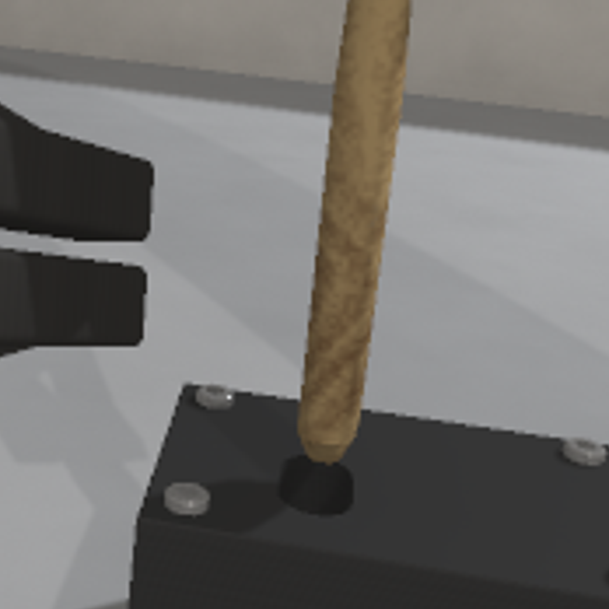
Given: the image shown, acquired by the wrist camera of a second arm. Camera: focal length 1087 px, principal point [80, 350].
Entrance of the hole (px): [315, 484]
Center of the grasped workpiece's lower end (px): [326, 448]
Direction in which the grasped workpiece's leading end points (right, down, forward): [-0.02, 0.92, 0.38]
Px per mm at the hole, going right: 7.7
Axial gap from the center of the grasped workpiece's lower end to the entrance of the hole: 5.6 mm
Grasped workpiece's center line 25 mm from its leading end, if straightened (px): [356, 267]
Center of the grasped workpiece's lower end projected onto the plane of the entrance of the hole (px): [319, 485]
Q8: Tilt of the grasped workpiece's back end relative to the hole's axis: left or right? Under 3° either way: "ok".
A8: ok
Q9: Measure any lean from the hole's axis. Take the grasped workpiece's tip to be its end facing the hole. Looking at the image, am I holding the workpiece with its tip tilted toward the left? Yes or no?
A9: No
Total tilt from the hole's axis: 2°
